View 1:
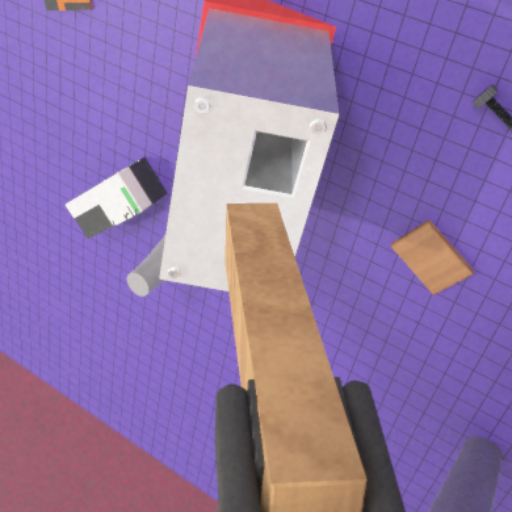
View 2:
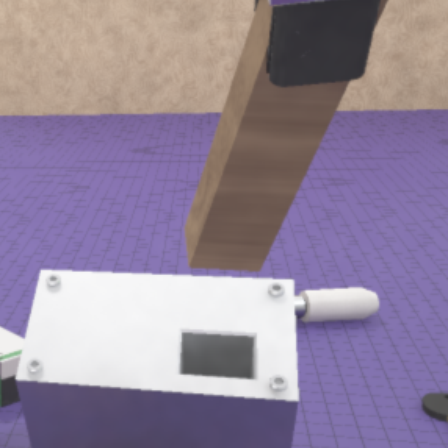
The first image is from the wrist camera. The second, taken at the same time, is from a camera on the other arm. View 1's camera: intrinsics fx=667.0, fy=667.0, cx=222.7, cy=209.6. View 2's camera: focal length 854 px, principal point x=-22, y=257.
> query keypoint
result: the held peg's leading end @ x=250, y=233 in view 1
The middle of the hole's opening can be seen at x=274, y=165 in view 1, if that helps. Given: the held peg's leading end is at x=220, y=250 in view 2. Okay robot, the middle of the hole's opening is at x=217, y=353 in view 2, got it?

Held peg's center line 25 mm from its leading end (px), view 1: x=260, y=277
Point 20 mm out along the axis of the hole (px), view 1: x=273, y=199
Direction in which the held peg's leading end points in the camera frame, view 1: [-0.06, -0.43, 0.90]
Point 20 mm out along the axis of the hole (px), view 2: x=218, y=311
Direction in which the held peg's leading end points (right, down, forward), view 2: [-0.01, 0.60, 0.80]
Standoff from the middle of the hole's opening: 39.2 mm
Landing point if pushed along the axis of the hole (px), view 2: x=217, y=337
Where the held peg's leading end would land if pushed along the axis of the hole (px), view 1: x=255, y=161

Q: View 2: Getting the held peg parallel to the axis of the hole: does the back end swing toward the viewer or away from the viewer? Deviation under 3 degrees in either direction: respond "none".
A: Away

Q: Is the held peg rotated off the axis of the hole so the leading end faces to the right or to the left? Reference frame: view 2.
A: Left

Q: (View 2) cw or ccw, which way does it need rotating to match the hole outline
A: cw

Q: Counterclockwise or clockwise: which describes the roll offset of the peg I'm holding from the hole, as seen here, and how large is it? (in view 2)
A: Counterclockwise, 8.7°.

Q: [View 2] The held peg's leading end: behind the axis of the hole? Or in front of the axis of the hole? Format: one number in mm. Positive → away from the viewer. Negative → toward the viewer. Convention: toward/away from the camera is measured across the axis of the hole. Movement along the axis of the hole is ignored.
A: 6.7

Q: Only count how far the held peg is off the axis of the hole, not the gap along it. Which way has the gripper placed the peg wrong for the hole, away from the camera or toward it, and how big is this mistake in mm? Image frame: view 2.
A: Away from the camera, 6.7 mm.

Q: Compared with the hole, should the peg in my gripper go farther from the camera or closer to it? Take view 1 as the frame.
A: It should go farther from the camera.

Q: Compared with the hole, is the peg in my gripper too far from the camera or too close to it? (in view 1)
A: It's too close to the camera.
